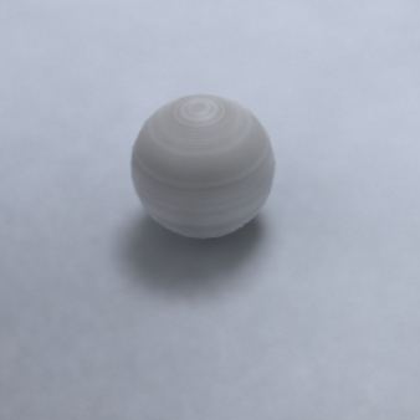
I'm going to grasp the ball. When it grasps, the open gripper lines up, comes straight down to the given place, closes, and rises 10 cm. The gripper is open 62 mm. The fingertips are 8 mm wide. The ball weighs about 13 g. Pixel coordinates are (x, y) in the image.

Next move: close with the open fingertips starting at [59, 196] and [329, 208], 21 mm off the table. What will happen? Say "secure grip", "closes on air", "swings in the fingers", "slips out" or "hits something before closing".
slips out
